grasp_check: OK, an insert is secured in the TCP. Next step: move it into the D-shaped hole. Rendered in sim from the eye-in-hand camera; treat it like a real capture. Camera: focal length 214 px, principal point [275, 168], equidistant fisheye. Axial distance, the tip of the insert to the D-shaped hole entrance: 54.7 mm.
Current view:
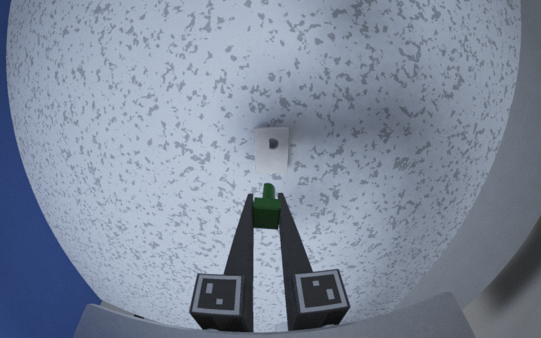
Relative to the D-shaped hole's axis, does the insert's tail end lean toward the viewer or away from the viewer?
toward

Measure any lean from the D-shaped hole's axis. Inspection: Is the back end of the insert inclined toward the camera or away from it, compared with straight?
The back end is inclined 7° toward the camera.

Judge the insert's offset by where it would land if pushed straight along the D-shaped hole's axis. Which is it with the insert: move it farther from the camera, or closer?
Move it closer to the camera, 14 mm.

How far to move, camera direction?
14 mm toward the camera.

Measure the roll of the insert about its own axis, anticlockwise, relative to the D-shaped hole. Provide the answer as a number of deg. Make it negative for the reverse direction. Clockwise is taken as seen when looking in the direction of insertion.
-5
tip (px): [267, 189]
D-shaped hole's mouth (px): [272, 144]
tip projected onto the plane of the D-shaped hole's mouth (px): [269, 157]
